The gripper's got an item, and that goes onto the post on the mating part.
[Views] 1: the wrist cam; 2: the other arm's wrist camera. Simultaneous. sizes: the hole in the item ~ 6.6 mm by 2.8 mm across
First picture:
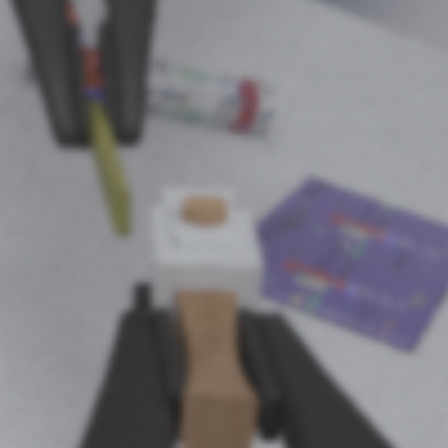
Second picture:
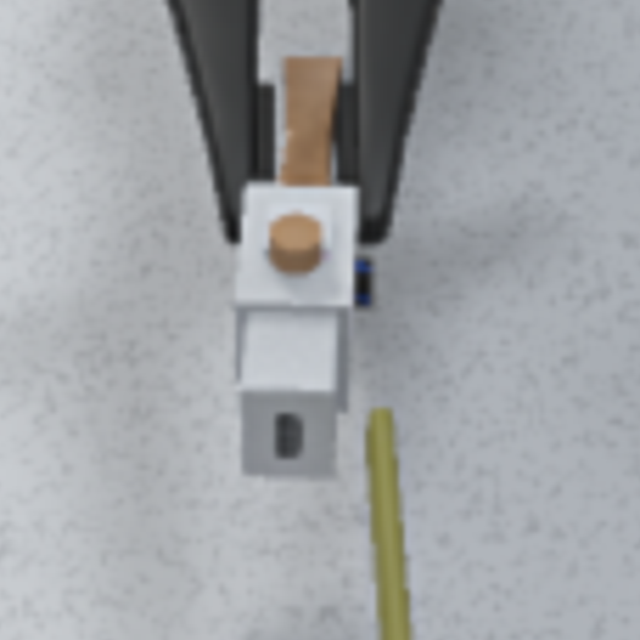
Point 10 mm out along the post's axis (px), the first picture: (130, 240)
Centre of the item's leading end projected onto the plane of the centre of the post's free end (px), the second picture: (287, 448)
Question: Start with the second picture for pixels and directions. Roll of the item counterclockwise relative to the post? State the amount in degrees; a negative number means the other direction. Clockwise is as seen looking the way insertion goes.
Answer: -3.2
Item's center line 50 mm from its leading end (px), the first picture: (217, 435)
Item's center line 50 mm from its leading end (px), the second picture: (312, 98)
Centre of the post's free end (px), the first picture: (122, 213)
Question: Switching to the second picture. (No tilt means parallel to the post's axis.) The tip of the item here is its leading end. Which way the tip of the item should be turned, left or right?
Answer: It should be turned to the right.
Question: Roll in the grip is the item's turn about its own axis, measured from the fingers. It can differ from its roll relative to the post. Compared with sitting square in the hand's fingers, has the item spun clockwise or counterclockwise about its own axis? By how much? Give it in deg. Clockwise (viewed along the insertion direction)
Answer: 0.0°
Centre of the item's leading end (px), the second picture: (287, 436)
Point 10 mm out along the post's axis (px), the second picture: (372, 347)
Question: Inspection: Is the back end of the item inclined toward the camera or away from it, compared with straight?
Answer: The back end is inclined 3.4° away from the camera.
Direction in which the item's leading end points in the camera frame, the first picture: [0.02, -0.31, 0.95]
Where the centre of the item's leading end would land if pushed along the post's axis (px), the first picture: (192, 233)
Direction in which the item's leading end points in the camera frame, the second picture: [-0.07, 0.77, -0.63]
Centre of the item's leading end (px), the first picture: (193, 237)
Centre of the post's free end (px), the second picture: (379, 428)
